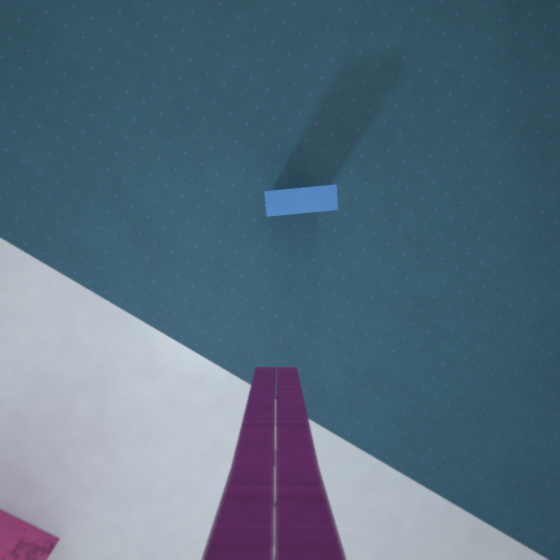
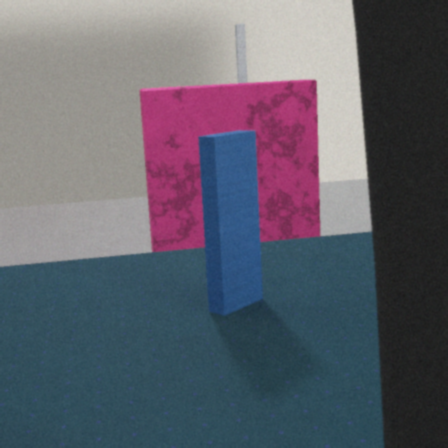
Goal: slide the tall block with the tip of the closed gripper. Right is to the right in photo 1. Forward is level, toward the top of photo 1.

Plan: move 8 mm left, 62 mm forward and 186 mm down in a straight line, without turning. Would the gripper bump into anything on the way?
Yes
